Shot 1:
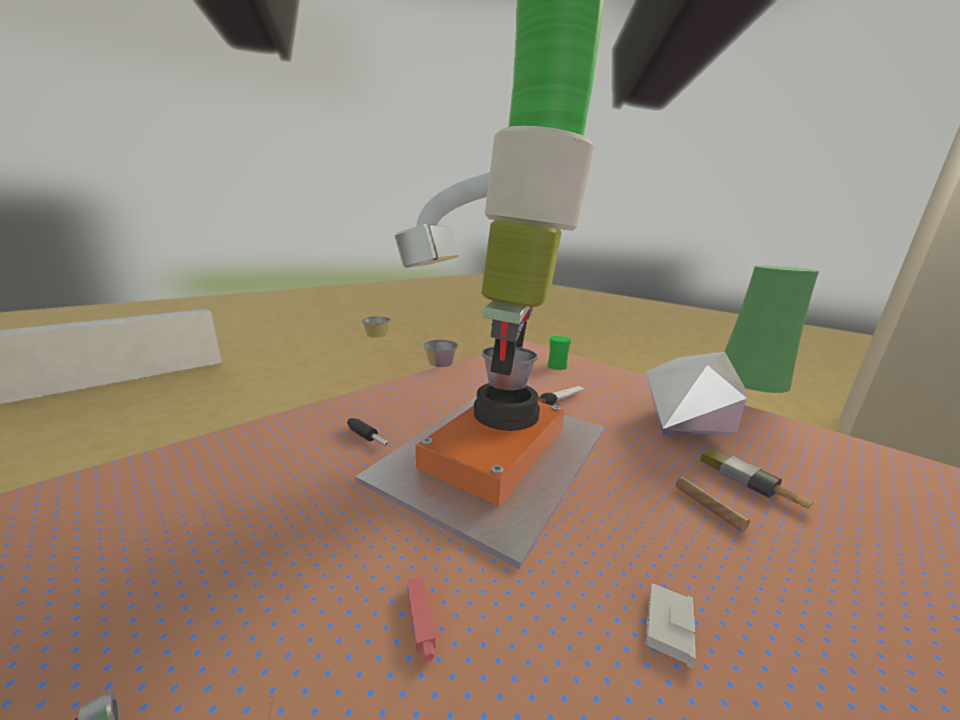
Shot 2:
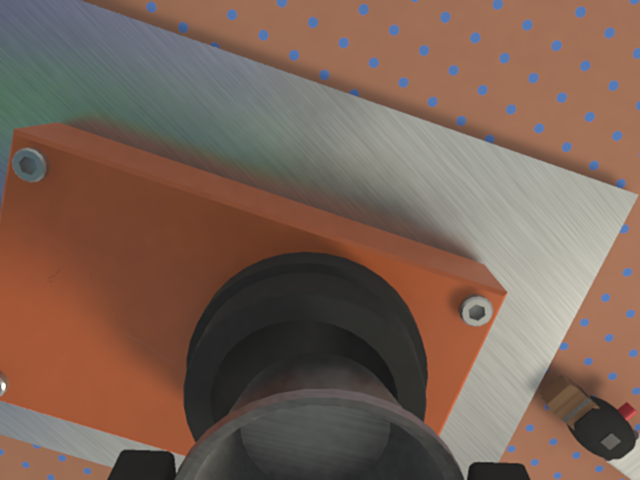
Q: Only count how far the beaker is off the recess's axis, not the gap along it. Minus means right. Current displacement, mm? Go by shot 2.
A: -2.3 mm
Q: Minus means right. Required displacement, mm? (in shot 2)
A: 2.3 mm
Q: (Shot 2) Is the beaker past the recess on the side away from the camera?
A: No
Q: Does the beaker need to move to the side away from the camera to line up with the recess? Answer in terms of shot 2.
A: Yes
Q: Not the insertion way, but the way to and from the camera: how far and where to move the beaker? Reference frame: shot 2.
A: 1.1 mm farther from the camera
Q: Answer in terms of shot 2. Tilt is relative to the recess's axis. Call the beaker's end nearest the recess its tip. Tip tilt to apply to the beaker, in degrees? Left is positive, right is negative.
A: -3°
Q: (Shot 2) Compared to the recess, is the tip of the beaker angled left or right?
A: Left.
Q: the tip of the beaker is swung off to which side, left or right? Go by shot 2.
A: left
